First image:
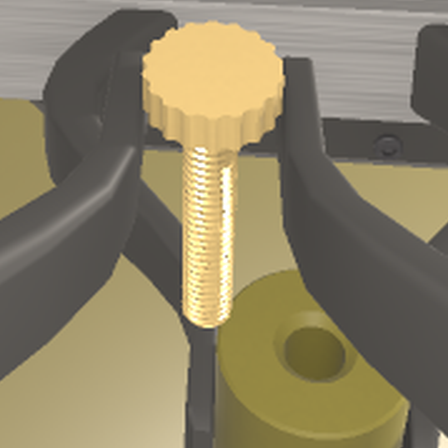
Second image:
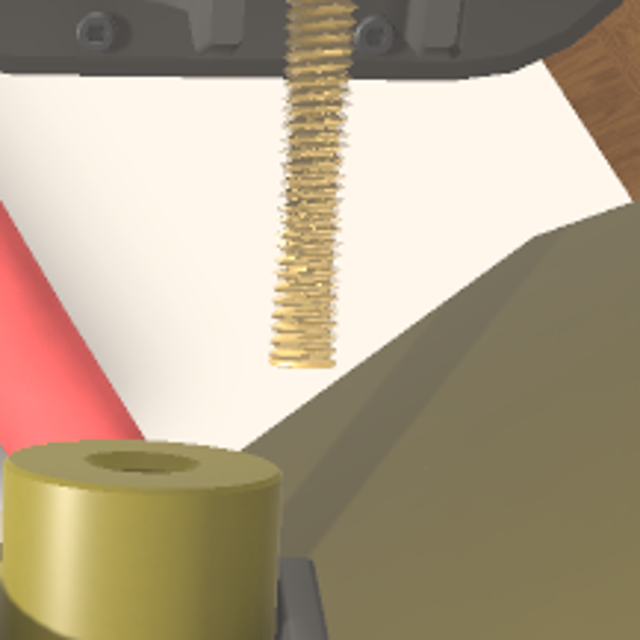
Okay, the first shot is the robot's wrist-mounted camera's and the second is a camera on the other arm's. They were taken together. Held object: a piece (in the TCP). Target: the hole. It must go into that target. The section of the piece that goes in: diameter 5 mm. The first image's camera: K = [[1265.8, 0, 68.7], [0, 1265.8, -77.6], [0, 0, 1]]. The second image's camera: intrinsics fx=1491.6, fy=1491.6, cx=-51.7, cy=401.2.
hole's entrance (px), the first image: (315, 346)
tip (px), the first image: (206, 308)
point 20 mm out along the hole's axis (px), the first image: (329, 219)
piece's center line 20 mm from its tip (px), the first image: (210, 172)
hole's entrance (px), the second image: (142, 461)
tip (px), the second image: (301, 365)
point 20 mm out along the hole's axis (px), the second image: (153, 186)
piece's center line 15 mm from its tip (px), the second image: (313, 157)
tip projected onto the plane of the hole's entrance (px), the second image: (296, 464)
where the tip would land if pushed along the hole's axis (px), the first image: (205, 351)
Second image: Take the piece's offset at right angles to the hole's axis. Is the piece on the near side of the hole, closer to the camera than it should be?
No
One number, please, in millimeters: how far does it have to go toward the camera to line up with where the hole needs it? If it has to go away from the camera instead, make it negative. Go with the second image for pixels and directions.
+2 mm
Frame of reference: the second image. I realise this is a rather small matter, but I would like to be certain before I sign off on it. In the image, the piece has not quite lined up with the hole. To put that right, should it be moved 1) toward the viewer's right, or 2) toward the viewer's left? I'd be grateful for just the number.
2
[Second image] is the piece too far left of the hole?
no
